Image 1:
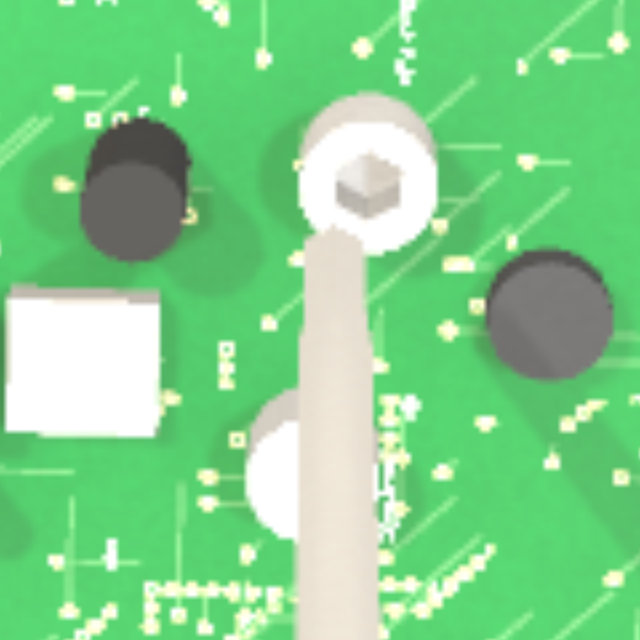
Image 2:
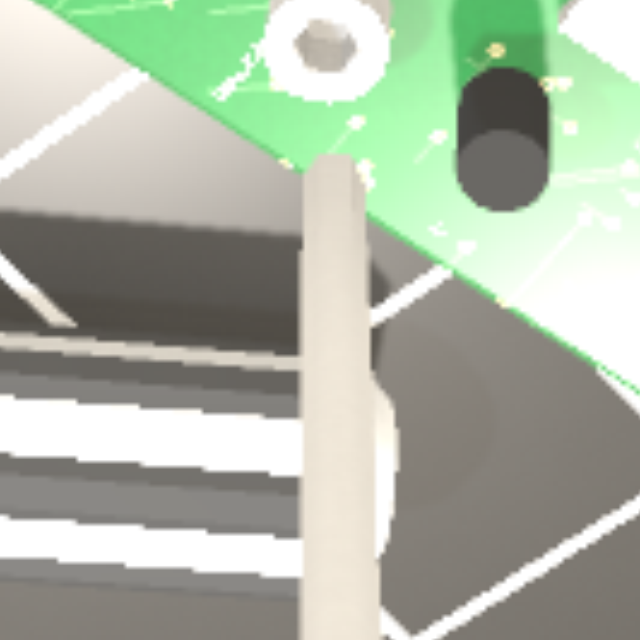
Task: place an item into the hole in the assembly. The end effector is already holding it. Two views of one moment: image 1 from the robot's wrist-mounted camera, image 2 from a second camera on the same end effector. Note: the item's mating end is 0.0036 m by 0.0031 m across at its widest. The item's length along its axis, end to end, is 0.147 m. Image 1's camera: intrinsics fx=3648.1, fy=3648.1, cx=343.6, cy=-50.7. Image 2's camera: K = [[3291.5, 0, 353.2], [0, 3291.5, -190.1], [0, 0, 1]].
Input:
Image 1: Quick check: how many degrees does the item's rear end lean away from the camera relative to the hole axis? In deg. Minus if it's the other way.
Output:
7.0
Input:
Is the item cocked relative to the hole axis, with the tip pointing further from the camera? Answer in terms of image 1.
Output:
No
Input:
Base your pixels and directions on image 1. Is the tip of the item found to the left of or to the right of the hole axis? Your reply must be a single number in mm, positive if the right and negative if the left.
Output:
-2
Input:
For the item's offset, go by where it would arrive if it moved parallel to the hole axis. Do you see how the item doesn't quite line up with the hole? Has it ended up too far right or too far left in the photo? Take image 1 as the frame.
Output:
It's ended up too far left.
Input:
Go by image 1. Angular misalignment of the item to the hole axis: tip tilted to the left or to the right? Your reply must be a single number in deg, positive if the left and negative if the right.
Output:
0.4
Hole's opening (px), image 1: [368, 188]
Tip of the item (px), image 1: [334, 253]
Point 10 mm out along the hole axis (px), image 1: [370, 248]
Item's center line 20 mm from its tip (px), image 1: [336, 443]
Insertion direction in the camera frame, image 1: [0.00, -0.26, 0.97]
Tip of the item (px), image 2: [333, 176]
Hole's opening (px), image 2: [325, 47]
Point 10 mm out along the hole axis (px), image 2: [316, 128]
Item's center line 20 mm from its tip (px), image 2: [335, 335]
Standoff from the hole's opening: 13 mm
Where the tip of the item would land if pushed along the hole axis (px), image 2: [344, 71]
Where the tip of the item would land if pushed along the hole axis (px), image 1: [334, 176]
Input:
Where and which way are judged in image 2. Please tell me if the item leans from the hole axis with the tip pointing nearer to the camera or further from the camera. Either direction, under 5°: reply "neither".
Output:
Further
